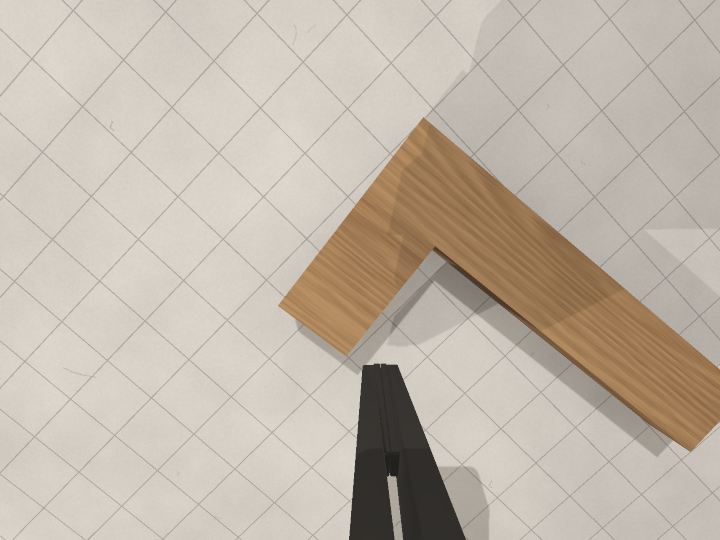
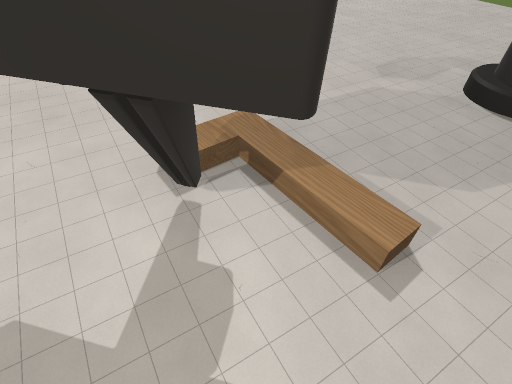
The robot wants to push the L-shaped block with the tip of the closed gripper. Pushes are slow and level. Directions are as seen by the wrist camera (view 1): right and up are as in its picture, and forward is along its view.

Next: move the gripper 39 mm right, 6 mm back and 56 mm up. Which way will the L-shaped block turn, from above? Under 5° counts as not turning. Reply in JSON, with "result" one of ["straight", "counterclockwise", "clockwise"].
{"result": "clockwise"}
